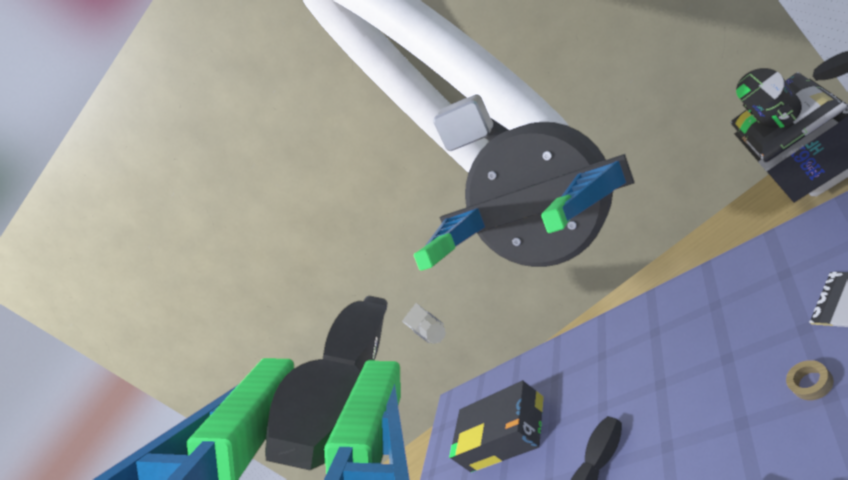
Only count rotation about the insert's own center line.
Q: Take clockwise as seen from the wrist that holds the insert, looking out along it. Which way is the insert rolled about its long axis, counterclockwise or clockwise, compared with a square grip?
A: clockwise
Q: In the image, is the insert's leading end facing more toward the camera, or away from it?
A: away
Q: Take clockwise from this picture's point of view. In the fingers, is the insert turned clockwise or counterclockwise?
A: clockwise
